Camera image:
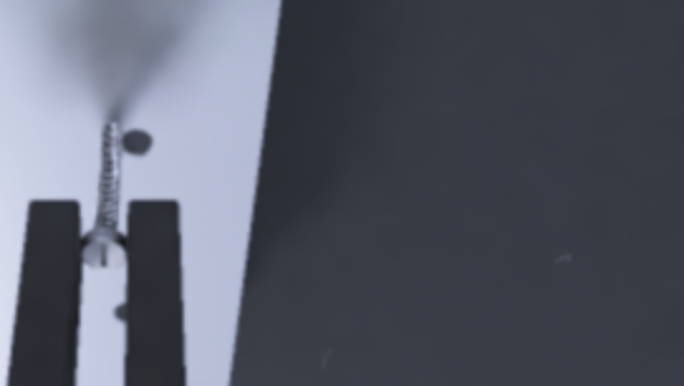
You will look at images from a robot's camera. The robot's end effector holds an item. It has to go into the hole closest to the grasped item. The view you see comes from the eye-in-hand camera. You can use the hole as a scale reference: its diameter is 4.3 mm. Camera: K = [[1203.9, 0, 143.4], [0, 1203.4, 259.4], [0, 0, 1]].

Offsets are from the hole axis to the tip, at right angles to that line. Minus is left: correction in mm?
3.3 mm

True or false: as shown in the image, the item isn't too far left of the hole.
False

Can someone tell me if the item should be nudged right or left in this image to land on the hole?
It should be nudged right.

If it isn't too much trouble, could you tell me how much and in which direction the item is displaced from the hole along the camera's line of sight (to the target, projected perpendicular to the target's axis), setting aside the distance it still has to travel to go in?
2.3 mm toward the camera

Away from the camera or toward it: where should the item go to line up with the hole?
Away from it

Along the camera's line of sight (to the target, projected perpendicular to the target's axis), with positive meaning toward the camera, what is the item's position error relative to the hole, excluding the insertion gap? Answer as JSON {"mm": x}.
{"mm": 2.3}

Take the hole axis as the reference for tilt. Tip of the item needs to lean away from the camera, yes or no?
Yes

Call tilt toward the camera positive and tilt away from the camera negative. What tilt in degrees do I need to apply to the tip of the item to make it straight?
-4°

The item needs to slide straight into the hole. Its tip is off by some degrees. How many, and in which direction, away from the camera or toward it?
4 degrees, toward the camera.
